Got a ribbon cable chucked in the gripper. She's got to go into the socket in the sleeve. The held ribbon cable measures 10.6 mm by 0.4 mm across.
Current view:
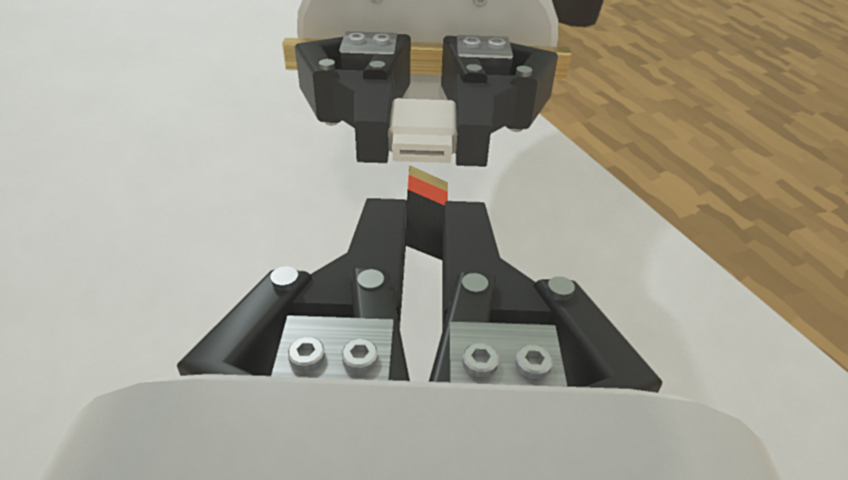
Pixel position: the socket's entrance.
(421, 153)

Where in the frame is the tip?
(428, 174)

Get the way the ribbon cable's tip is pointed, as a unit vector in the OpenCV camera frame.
[0.02, -0.65, 0.76]

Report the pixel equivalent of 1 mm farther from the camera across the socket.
3.3

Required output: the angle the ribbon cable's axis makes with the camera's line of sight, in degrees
34

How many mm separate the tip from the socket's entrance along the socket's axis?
12.0 mm

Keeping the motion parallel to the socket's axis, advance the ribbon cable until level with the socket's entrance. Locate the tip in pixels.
(429, 148)

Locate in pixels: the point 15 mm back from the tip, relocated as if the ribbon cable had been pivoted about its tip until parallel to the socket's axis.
(427, 211)

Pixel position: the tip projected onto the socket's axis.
(420, 178)

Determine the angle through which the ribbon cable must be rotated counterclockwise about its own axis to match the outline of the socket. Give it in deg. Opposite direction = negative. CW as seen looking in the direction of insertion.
26

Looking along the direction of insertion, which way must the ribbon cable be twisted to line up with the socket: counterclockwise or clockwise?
counterclockwise

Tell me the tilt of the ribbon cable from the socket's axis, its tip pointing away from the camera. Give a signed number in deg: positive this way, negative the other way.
-1

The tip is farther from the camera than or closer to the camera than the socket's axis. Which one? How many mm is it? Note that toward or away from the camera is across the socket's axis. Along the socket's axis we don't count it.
1.4 mm closer

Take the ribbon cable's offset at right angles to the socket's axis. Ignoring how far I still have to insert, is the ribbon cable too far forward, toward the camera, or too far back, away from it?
It's too far forward.

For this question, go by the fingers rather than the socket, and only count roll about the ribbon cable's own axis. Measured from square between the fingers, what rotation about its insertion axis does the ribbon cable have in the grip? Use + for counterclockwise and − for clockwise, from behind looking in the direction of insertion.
-26°

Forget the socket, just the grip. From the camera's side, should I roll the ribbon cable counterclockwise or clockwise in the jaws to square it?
counterclockwise

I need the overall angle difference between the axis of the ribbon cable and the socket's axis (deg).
1
